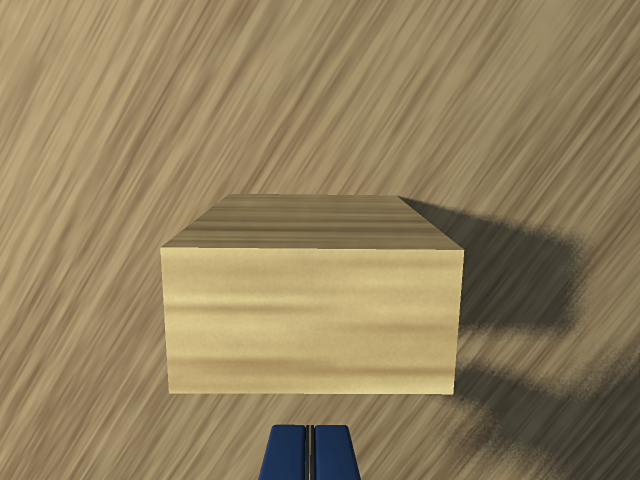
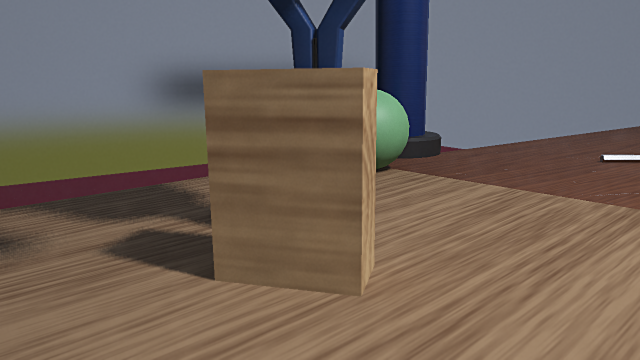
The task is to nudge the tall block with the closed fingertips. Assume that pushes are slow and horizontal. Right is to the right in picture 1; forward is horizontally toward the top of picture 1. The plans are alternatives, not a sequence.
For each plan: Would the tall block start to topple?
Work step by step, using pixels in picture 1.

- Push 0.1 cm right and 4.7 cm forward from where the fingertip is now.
Center of mass: (312, 268)
Path: (309, 445) to (311, 256)
The push is 7.4 cm up, and the edge of the base is 1.6 cm past the center of mass.
Tipping takes table friction over about 0.2, and most tables have more.
Answer: Yes

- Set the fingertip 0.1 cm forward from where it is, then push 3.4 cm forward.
Center of mass: (312, 268)
Path: (309, 442) to (310, 308)
The push is 7.4 cm up, and the edge of the base is 1.6 cm past the center of mass.
Tipping takes table friction over about 0.2, and most tables have more.
Answer: Yes
